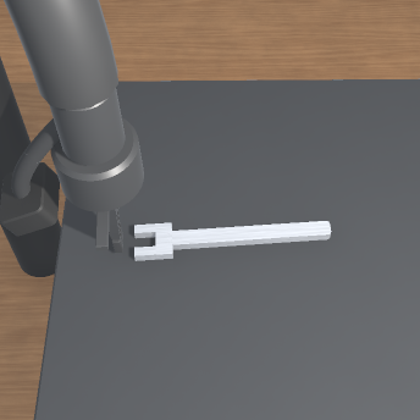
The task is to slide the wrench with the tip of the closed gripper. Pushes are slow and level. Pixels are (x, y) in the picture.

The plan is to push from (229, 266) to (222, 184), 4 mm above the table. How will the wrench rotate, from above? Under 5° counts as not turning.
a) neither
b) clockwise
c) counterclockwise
c
